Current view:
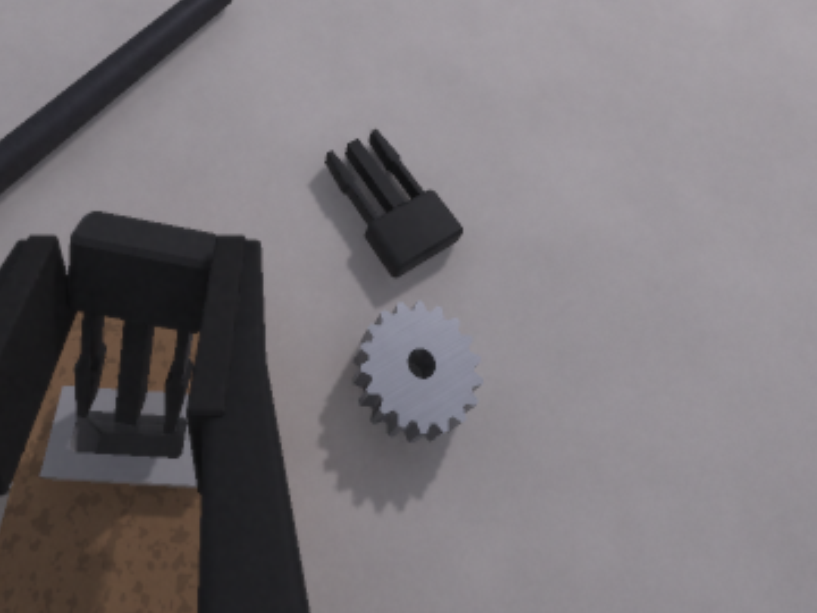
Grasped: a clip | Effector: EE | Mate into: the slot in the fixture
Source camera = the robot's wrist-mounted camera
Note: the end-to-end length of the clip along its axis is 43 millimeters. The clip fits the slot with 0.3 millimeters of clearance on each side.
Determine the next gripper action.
Tilt the clip's rear end 6.2° left and 29.9° down in the image, pivoting on its leading end. Turn it 5.5° counterclockwise, as seen from its rear end. Move the clip 4 mm down in the image. Then guide it straight in.
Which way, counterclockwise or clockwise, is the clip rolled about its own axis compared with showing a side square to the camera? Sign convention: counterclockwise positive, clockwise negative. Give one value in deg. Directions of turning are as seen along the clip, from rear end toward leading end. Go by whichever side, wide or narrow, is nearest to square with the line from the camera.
-13.0
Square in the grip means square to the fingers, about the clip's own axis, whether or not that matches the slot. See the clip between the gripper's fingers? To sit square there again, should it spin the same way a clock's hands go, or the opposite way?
It should spin the opposite way to a clock's hands, by 3.8°.
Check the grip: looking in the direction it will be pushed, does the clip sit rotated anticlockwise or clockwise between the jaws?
It sits rotated clockwise between the jaws.
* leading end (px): (130, 410)
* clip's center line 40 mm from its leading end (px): (147, 250)
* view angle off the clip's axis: 39.5°
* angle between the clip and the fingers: 97.4°
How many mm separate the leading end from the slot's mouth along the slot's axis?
Can't tell exactly from nearly end-on: roughly 0 to 16 mm. A side view would settle it.
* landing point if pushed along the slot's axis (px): (133, 415)
